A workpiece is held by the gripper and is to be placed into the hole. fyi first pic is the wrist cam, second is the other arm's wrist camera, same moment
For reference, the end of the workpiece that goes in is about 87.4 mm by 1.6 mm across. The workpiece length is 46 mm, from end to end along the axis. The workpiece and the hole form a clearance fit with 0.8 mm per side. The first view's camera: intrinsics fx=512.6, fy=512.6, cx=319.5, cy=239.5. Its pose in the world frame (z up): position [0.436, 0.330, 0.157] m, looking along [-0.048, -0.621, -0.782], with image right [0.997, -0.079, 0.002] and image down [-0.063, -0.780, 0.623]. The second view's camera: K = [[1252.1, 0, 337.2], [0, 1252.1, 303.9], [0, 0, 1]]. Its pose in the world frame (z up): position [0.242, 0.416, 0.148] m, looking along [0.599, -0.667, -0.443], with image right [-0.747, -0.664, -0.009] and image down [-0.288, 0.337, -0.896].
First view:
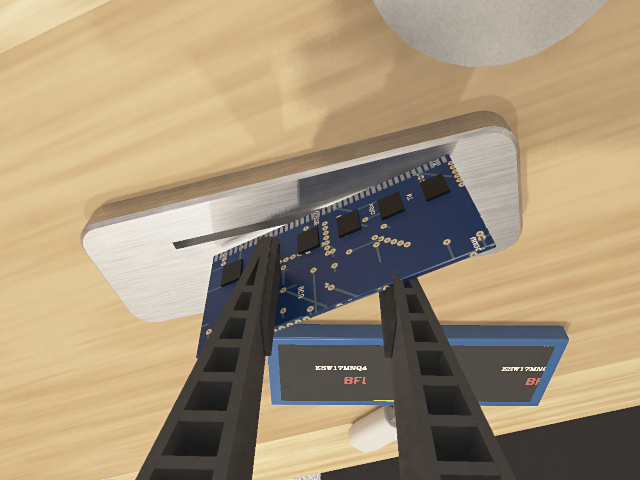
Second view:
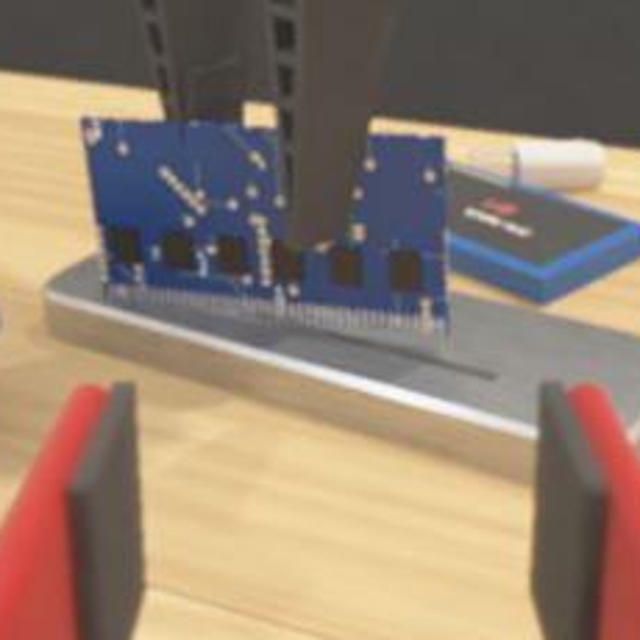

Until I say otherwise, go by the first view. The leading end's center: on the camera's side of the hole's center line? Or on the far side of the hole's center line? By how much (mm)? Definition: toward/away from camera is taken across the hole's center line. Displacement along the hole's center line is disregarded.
6.2 mm to the camera's side
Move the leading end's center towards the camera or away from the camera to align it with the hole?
Away
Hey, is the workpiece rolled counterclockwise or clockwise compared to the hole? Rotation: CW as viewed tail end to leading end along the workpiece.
Counterclockwise
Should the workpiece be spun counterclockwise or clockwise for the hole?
Clockwise
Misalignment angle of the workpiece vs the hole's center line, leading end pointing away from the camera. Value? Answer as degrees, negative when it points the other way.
1
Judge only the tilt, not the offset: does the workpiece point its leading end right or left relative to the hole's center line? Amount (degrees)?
3 deg left
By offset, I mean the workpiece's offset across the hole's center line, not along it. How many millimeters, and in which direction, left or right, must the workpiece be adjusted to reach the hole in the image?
11.4 mm, left
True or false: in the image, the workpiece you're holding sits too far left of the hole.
False
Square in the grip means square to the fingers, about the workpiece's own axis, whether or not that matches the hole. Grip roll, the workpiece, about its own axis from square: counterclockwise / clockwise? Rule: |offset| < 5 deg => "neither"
Counterclockwise
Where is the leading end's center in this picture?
[325, 209]
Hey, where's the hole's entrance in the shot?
[291, 219]
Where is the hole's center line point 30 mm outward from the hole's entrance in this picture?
[287, 277]
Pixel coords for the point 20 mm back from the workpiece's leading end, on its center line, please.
[329, 246]
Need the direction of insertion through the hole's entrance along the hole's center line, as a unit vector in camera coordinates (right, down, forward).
[0.00, -0.62, 0.78]
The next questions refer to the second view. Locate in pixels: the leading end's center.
[269, 314]
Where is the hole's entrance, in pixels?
[321, 331]
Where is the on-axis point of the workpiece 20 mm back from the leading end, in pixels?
[262, 235]
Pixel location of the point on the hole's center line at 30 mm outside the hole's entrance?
[319, 212]
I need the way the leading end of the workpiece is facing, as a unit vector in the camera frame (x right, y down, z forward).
[0.05, 0.91, 0.42]
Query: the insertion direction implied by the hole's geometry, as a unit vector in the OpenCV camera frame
[0.01, 0.90, 0.44]
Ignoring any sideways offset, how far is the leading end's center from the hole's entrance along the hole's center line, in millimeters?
2.4 mm
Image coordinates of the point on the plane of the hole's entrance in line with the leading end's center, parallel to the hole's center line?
[269, 323]
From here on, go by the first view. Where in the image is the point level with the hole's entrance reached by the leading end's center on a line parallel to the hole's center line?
[325, 205]
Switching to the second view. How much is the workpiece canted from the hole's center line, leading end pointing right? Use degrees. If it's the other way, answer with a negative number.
2
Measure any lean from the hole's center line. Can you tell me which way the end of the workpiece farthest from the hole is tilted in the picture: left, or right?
Left
